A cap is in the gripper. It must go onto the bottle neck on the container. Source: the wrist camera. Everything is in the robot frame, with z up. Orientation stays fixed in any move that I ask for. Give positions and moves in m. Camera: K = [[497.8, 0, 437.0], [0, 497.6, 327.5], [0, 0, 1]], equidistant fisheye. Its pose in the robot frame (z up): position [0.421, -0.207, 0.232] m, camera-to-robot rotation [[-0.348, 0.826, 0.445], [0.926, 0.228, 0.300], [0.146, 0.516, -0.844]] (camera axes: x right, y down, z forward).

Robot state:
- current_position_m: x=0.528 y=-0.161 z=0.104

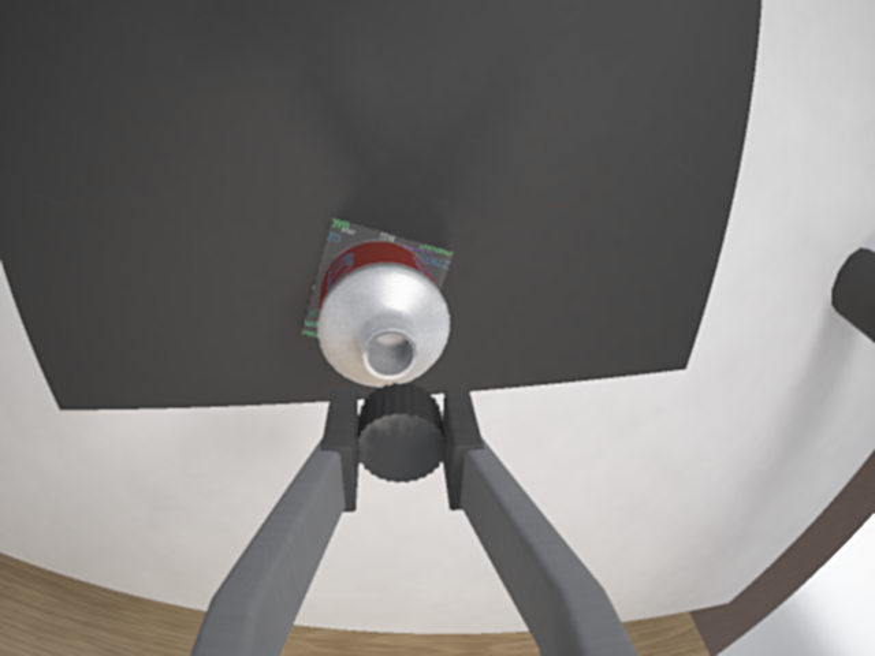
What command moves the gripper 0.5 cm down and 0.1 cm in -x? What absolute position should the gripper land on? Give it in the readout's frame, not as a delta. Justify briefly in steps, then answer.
Now at x=0.528 y=-0.161 z=0.104
Move by x=-0.001 y=0.000 z=-0.005
x: 0.528 - 0.001 = 0.527
y: -0.161 + 0.000 = -0.161
z: 0.104 - 0.005 = 0.099
Answer: x=0.527 y=-0.161 z=0.099
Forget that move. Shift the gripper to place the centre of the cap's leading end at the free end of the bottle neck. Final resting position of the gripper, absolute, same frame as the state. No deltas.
x=0.524 y=-0.164 z=0.072
